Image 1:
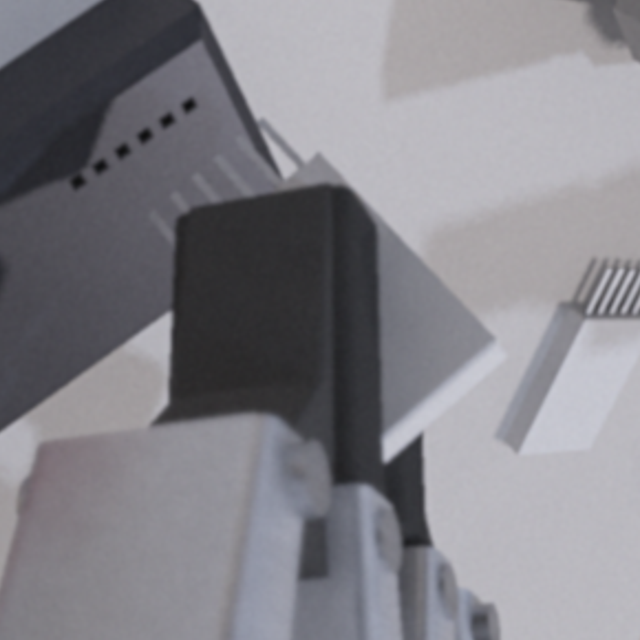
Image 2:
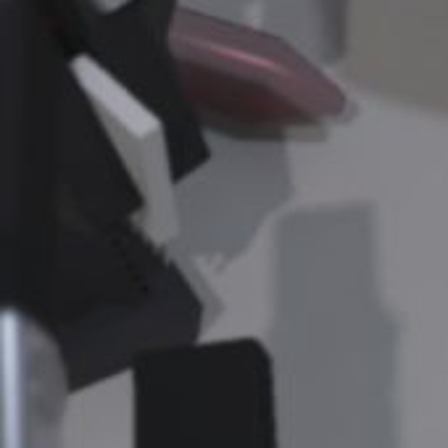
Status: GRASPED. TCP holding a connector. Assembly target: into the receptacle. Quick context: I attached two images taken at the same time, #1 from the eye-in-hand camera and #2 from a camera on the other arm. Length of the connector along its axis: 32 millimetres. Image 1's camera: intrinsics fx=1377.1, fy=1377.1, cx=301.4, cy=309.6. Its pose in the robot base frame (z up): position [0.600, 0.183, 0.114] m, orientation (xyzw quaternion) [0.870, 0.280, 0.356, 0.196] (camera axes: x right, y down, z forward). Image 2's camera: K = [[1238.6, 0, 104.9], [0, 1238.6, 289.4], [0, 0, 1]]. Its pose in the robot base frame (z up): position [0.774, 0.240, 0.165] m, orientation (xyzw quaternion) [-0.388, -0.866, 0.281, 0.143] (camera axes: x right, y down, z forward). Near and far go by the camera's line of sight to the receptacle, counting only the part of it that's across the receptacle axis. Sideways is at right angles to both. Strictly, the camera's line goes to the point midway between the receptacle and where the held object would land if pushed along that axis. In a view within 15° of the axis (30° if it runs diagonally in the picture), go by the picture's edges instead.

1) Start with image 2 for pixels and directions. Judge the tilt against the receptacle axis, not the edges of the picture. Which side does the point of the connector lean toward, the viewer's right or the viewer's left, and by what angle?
The viewer's right, 10°

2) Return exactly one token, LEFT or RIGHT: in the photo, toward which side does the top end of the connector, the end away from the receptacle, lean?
LEFT

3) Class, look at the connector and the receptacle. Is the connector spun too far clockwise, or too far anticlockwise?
anticlockwise

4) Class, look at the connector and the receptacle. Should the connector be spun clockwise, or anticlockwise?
clockwise

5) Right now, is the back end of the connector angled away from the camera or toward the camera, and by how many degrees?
Toward the camera, 5 degrees

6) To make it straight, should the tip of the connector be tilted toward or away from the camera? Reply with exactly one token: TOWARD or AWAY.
TOWARD

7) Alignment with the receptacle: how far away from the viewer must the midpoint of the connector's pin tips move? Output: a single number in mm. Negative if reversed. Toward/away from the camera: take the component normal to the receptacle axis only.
2.7

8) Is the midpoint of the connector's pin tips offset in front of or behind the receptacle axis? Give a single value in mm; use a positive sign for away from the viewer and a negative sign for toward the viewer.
-2.7
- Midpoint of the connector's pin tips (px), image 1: (207, 167)
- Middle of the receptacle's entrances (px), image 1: (134, 143)
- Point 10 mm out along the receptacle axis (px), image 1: (182, 195)
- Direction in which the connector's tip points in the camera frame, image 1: [-0.55, -0.65, 0.52]
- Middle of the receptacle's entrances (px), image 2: (126, 258)
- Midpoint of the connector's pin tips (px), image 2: (140, 236)
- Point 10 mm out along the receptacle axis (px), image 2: (129, 217)
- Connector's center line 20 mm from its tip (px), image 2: (123, 153)
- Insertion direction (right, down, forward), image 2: [-0.03, 0.60, 0.80]
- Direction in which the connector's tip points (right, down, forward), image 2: [0.14, 0.53, 0.84]
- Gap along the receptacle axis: 9.1 mm
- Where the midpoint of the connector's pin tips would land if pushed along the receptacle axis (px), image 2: (137, 273)
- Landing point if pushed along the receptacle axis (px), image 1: (161, 121)
